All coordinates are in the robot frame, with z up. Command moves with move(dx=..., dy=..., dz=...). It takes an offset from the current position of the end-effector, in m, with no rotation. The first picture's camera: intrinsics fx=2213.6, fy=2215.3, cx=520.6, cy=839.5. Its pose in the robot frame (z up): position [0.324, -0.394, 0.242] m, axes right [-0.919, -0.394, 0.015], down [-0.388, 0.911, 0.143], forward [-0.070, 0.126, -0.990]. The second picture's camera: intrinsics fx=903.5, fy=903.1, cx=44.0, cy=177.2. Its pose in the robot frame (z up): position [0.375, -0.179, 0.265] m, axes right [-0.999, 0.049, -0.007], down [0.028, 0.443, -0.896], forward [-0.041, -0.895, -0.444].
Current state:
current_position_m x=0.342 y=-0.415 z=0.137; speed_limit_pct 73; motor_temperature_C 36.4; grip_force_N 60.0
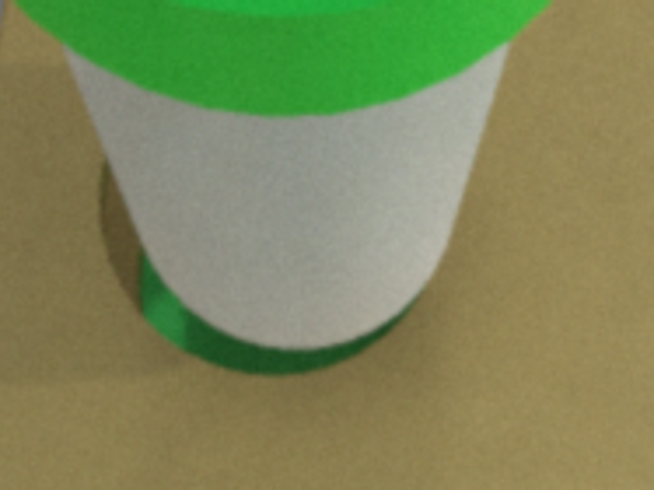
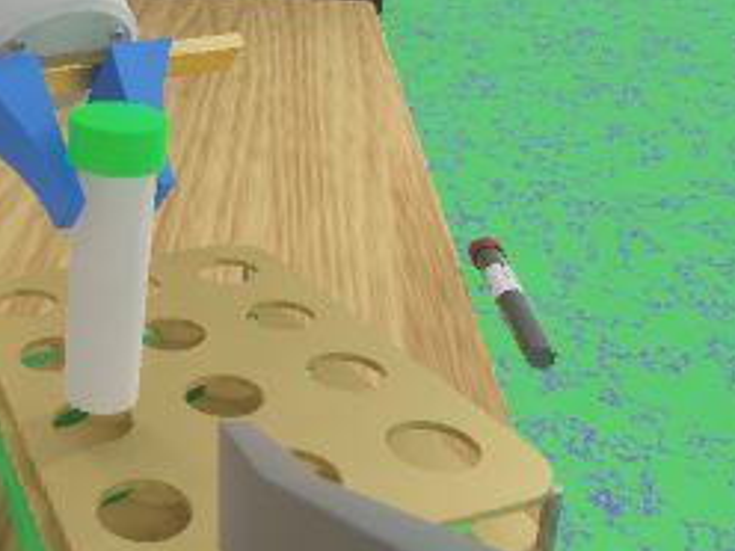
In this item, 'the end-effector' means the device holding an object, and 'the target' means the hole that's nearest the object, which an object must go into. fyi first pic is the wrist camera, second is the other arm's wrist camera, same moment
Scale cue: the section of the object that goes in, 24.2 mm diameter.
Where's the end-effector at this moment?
x=0.342 y=-0.415 z=0.137
